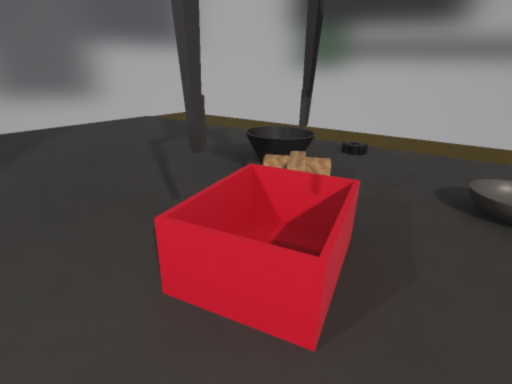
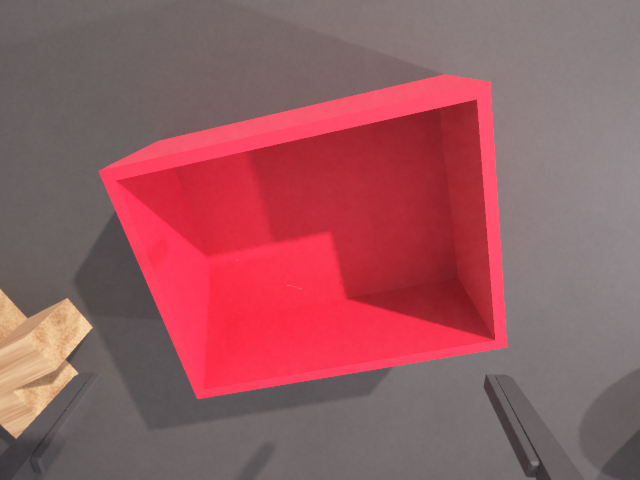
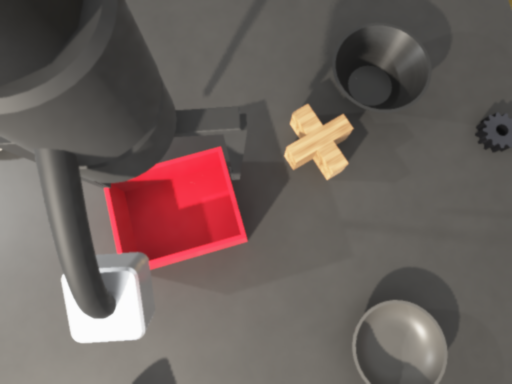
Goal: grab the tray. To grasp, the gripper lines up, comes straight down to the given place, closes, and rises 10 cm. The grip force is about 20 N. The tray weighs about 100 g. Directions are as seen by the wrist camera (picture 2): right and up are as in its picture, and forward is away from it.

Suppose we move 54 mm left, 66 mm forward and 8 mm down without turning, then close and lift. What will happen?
A finger hits the tray on the way in.

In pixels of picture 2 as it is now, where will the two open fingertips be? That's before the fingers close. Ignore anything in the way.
(57, 347) and (299, 348)

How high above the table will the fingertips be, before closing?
29 mm
